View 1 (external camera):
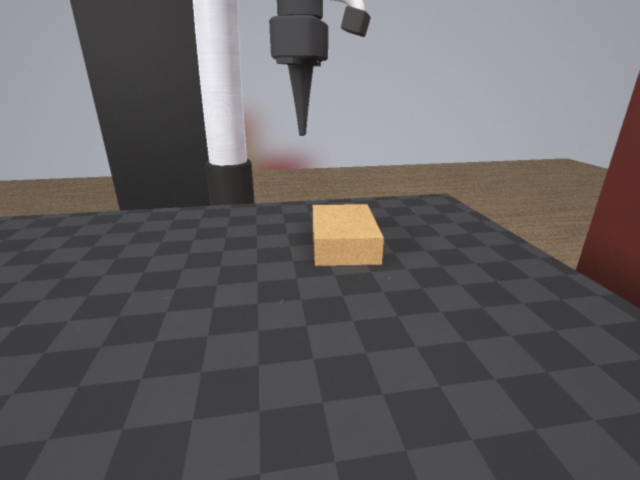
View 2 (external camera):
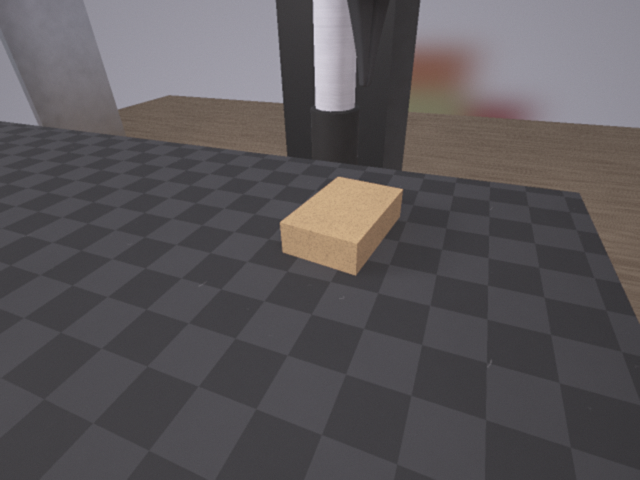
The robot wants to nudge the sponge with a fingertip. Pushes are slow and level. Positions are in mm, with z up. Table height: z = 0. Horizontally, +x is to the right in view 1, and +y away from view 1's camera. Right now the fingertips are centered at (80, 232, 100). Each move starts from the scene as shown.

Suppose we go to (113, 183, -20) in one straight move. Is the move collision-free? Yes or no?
No

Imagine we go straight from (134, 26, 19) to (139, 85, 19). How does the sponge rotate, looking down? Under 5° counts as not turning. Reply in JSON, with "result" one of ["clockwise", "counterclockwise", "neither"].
{"result": "counterclockwise"}

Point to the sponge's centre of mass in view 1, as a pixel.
(343, 231)

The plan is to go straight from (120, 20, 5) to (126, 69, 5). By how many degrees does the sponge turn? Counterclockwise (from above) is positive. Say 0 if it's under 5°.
0

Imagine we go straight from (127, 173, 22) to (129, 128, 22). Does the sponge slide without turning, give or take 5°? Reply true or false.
true

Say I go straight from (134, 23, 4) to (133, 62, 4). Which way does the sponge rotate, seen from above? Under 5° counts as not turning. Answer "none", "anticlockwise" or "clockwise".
none

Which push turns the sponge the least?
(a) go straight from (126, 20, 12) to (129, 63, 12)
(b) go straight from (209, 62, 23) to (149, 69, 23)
(a)
